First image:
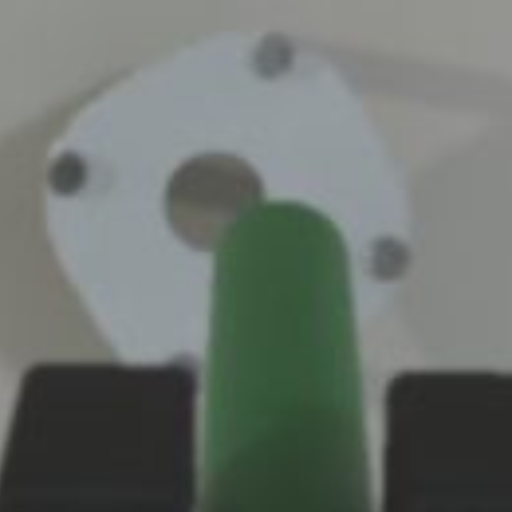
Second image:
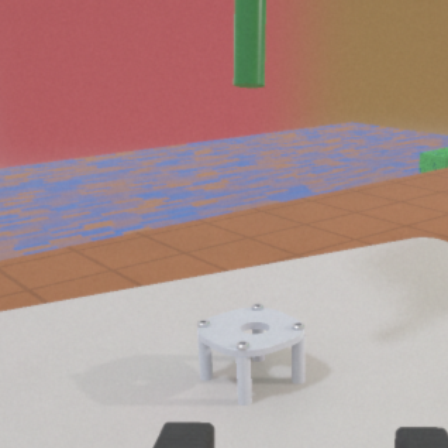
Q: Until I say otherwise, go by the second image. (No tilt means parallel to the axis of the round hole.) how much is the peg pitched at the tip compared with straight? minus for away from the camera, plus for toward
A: +13°
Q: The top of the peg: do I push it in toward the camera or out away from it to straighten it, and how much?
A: In toward the camera, 13 degrees
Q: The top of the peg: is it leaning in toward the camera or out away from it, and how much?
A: Out away from the camera, 13 degrees
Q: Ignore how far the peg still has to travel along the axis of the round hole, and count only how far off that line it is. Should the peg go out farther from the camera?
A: Yes
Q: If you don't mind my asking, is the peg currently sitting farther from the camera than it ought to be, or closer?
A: closer
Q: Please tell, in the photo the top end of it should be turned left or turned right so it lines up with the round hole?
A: left
